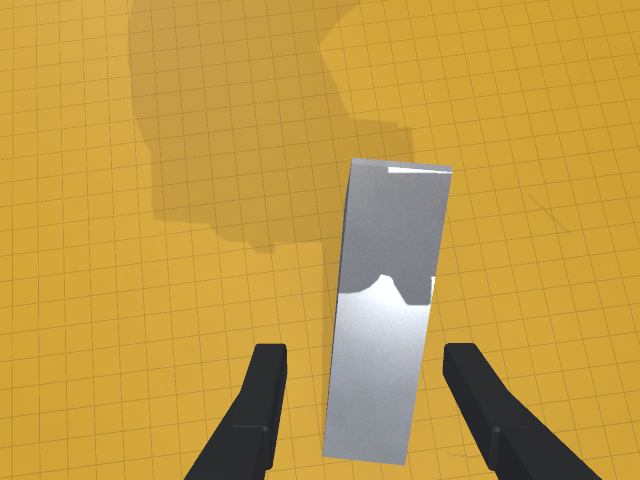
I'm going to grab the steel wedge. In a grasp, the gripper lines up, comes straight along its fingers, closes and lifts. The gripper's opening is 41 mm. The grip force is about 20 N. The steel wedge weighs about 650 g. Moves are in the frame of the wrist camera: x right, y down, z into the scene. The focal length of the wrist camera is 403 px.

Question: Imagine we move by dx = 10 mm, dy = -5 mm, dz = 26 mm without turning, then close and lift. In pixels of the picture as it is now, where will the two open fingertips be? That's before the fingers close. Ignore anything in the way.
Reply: (322, 320) and (448, 319)

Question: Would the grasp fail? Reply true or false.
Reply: true

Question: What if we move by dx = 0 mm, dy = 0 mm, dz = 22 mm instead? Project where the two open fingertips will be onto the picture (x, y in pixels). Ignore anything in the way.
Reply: (292, 338) and (421, 338)
